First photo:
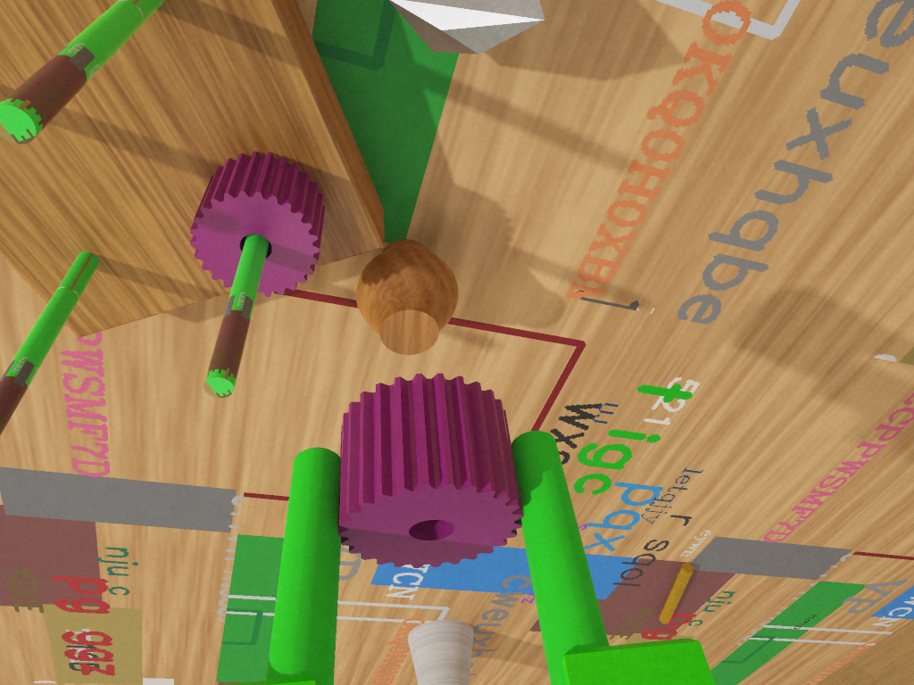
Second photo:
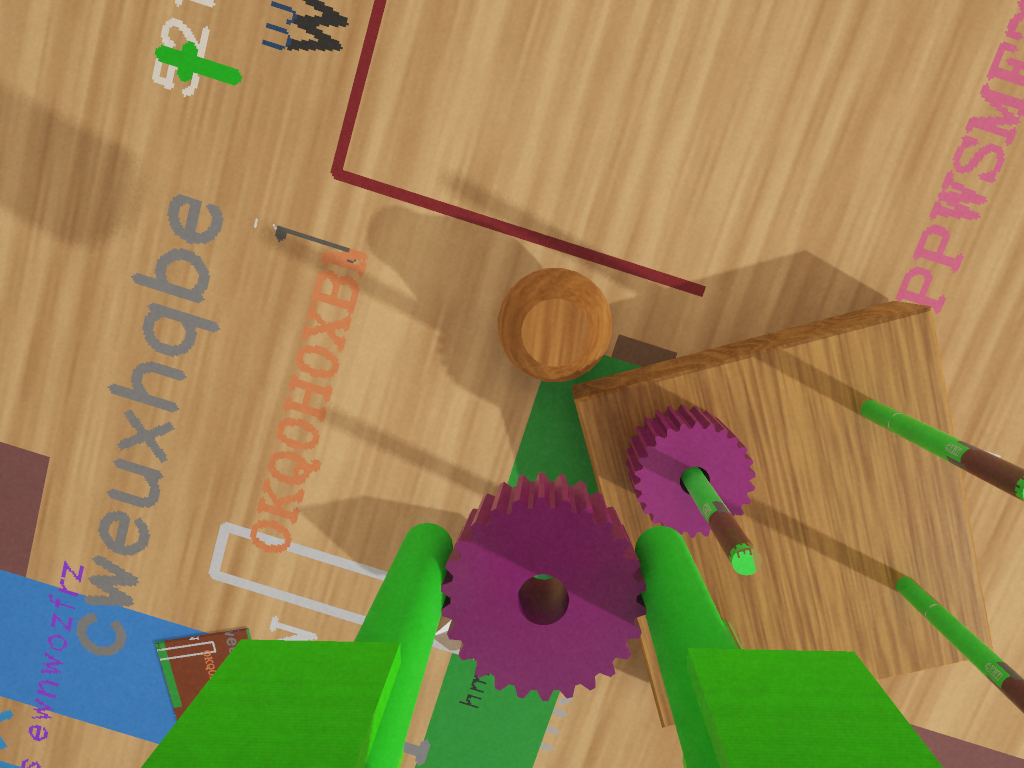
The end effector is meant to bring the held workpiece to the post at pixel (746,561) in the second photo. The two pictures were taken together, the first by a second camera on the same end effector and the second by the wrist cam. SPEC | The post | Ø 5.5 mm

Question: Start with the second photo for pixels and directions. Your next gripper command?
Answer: Tilt the held workpiece's back end 2 deg left and 7 deg farther from the camera, pivoting on its leading end. Move the held workpiece 35.1 mm right and 16.5 mm farther from the camera. Then guide it straight on.
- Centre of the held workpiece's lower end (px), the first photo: (424, 424)
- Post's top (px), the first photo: (218, 387)
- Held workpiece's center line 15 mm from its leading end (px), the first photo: (429, 496)
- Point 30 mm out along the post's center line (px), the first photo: (182, 524)
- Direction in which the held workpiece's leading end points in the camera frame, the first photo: [-0.10, -0.75, 0.66]
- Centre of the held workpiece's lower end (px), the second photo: (543, 558)
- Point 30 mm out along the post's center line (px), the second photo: (801, 646)
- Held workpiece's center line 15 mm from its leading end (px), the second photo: (543, 586)
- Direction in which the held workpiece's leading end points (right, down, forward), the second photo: [0.04, -0.05, 1.00]
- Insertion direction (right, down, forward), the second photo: [0.04, -0.18, 0.98]
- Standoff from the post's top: 9.4 mm
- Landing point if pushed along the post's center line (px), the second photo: (543, 537)
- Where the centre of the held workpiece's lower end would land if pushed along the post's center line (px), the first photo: (422, 388)

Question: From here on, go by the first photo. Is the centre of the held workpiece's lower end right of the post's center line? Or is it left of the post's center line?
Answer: Right

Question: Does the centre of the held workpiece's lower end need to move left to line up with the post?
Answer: Yes
